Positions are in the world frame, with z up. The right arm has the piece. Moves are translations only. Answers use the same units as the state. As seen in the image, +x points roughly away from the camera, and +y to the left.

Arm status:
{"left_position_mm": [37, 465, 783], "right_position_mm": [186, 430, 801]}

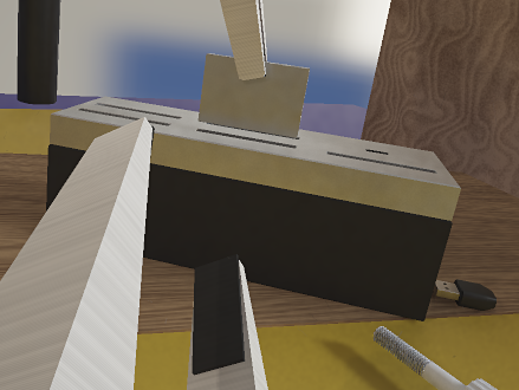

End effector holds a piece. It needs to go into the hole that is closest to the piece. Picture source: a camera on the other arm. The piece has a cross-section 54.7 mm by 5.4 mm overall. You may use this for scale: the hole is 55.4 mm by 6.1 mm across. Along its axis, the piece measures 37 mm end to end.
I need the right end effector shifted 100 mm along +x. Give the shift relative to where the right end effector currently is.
[100, 0, 0]
